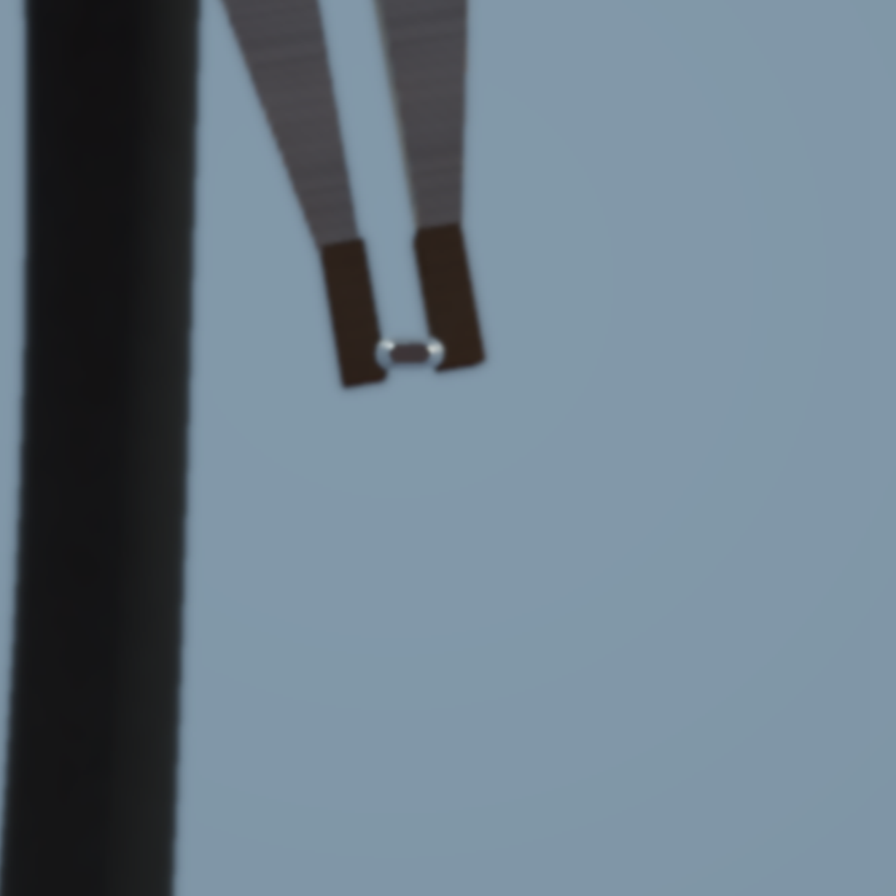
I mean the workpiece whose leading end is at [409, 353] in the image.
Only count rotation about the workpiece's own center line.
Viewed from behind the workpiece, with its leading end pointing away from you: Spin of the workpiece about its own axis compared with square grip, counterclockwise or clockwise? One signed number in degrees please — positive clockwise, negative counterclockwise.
-8
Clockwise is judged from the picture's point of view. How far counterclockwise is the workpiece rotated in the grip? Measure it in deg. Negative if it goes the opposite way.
-8
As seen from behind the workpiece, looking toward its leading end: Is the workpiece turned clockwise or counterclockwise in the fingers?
Counterclockwise
